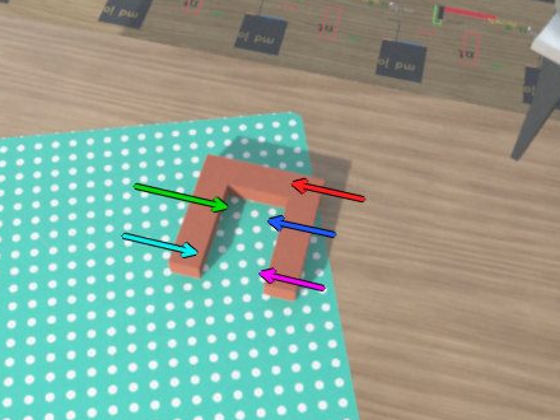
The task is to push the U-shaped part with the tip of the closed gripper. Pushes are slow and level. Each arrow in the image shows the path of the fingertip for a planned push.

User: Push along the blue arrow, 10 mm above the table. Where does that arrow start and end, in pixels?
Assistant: From [333, 234] to [270, 221]

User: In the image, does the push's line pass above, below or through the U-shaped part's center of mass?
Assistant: Through it

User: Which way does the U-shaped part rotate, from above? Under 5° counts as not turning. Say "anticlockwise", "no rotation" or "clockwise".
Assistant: no rotation
